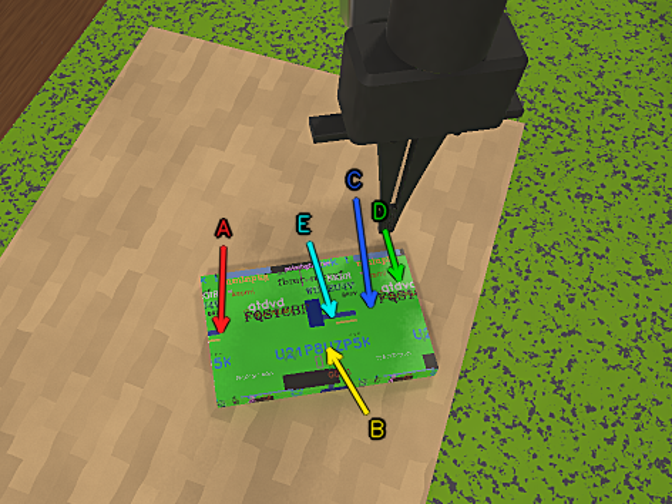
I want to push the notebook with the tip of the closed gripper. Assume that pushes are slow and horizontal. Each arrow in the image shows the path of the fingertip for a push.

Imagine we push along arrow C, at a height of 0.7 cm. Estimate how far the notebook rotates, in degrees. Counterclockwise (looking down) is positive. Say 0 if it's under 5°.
-19
